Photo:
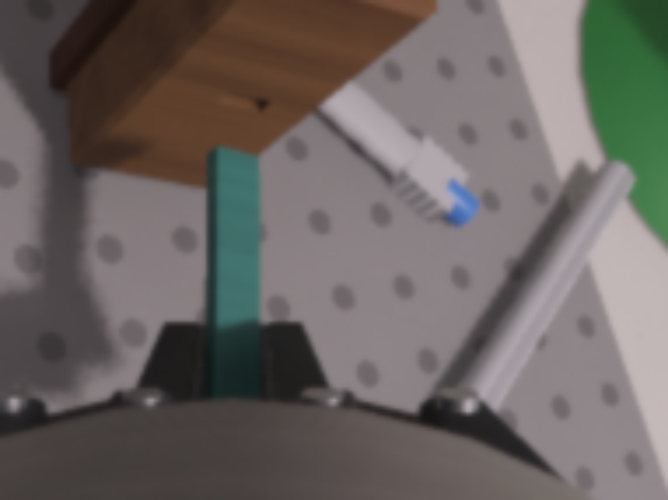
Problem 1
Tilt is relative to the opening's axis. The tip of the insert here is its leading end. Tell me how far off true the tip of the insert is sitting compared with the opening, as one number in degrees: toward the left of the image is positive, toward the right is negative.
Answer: -3°
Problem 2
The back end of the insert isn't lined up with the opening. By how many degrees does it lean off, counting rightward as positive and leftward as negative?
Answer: -3°
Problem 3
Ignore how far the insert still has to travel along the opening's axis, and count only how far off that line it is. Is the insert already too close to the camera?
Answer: Yes
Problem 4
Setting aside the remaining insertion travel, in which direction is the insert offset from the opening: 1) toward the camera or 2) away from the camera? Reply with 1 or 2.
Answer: 1
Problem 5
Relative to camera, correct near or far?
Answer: Far
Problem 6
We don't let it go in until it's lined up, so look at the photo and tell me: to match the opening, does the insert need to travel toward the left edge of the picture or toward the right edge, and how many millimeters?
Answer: Toward the right edge, 2 mm
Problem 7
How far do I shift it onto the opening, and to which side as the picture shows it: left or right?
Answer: 2 mm to the right
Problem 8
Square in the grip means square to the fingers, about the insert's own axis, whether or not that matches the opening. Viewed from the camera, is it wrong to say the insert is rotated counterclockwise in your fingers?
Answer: Yes
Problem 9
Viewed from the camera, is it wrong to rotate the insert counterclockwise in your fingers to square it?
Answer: No
